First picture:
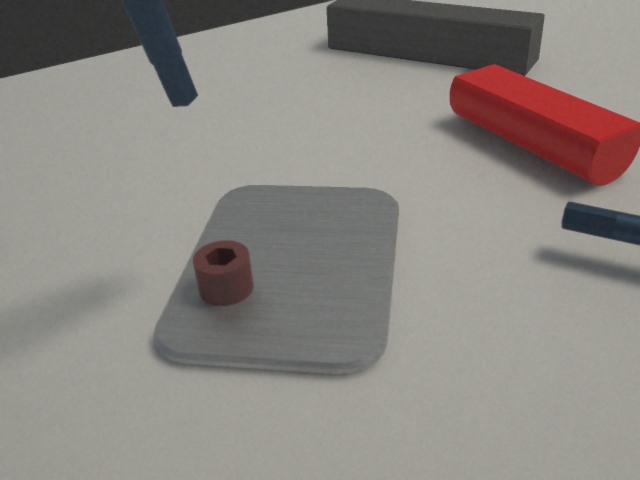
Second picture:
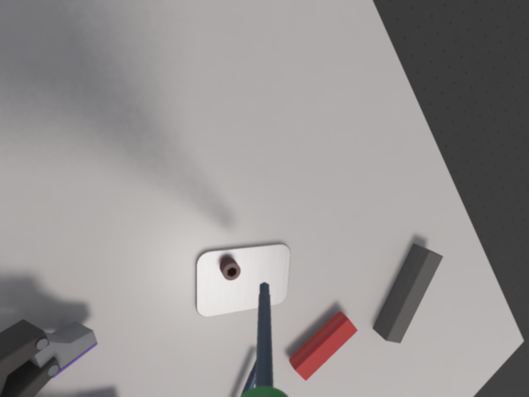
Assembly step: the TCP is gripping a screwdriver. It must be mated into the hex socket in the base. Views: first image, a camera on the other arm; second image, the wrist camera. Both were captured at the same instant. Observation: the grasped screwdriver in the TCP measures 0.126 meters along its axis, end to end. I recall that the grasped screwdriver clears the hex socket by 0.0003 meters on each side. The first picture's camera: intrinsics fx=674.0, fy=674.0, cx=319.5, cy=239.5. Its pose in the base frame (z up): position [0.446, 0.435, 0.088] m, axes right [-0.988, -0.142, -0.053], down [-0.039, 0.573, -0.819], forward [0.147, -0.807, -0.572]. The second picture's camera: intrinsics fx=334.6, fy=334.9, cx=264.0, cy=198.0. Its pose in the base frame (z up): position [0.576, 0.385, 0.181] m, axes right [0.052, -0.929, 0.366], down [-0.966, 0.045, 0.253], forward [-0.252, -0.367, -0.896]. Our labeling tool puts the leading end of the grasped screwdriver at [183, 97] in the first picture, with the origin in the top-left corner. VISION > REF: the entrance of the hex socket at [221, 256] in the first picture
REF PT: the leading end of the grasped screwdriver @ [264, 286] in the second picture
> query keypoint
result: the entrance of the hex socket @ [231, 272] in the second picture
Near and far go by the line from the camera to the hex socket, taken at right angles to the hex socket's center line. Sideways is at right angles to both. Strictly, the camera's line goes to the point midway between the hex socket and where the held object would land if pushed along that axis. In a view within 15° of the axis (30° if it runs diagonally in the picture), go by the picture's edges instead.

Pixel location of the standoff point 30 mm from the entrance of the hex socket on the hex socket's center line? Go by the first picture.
[196, 114]

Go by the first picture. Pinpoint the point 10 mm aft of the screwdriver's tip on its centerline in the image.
[165, 55]

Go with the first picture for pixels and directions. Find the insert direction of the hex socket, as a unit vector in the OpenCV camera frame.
[0.05, 0.82, 0.57]

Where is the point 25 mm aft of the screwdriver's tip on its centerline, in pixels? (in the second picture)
[264, 313]

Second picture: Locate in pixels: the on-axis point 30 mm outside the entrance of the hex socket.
[248, 299]

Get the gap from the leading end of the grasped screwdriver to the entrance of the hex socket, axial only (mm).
29.3

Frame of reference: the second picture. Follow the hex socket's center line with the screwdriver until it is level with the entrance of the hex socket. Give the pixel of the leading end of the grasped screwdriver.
[246, 262]

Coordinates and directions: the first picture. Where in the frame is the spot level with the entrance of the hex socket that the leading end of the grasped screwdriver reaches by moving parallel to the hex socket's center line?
[207, 230]

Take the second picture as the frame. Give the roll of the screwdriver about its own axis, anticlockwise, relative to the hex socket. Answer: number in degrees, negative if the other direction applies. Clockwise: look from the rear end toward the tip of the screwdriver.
2.5

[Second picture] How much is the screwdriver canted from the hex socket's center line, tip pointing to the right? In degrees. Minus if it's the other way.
16.8

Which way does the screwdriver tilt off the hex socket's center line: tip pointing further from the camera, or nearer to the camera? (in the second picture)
further

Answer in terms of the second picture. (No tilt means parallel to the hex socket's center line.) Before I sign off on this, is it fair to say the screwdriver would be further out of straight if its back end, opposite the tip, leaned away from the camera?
No

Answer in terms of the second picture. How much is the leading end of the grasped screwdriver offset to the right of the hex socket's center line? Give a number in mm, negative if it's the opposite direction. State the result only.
10.0

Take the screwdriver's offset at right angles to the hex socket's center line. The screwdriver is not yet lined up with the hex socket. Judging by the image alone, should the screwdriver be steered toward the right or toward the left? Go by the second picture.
Toward the left
